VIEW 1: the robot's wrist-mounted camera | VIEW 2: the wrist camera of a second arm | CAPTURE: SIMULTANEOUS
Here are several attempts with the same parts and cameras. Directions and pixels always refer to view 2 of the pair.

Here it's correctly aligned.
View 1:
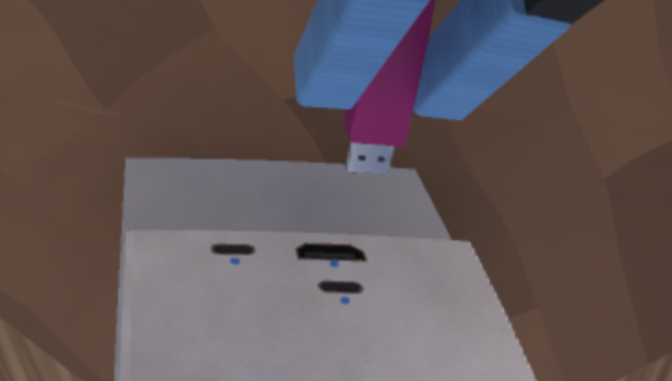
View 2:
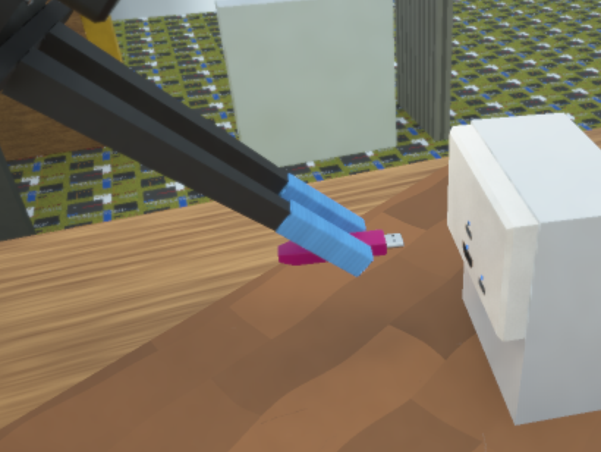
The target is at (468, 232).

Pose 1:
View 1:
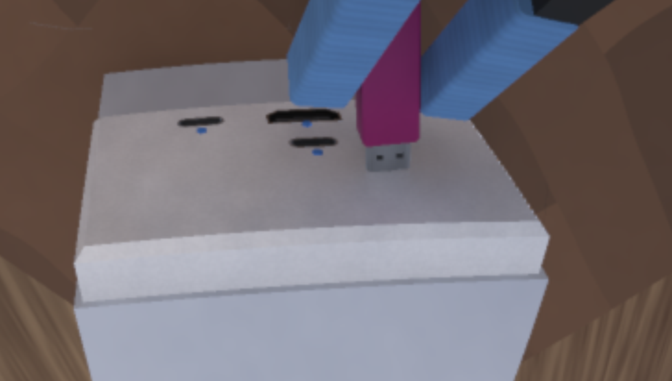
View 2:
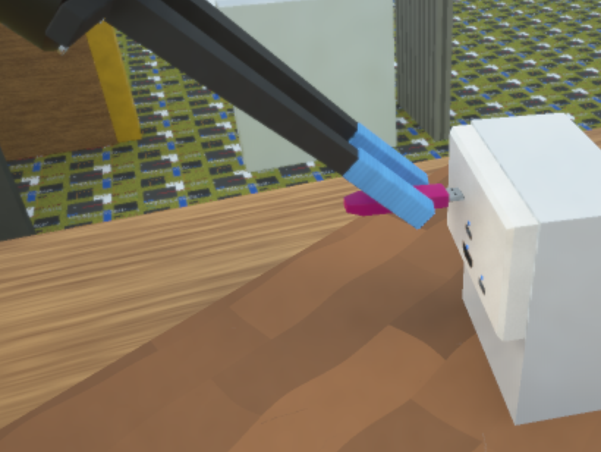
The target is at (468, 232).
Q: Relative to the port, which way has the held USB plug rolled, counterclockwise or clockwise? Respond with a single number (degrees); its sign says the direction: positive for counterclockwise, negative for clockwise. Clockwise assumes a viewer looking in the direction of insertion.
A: -1
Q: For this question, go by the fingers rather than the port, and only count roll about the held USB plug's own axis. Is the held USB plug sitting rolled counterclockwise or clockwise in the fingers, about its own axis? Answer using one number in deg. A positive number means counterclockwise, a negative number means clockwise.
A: -1
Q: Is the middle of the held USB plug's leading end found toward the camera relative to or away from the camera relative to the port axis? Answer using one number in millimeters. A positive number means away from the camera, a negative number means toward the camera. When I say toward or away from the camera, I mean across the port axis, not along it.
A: 4
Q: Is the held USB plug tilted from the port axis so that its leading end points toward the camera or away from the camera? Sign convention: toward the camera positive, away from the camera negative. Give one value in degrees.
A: -7

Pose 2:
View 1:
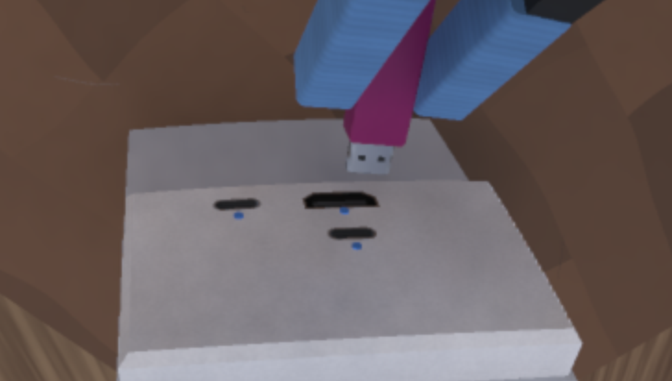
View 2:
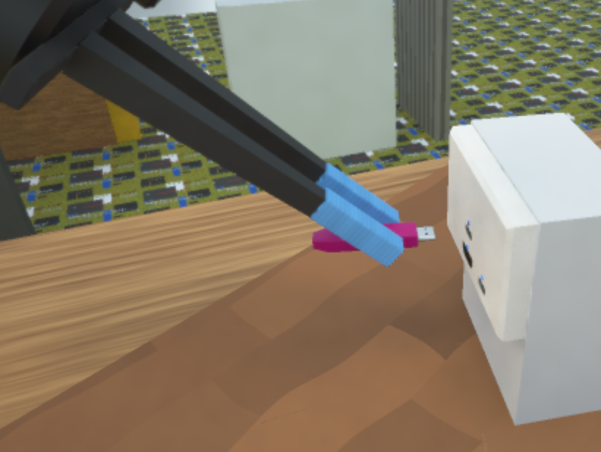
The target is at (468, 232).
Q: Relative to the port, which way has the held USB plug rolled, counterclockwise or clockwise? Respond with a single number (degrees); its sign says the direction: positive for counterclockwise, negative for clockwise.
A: 0
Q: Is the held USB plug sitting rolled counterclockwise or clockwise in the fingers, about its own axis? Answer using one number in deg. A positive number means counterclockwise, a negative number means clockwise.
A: 0
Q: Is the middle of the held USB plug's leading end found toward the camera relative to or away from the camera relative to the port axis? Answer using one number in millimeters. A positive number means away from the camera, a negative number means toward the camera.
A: 1
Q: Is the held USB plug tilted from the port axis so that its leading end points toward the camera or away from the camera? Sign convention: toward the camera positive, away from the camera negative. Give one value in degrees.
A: 4
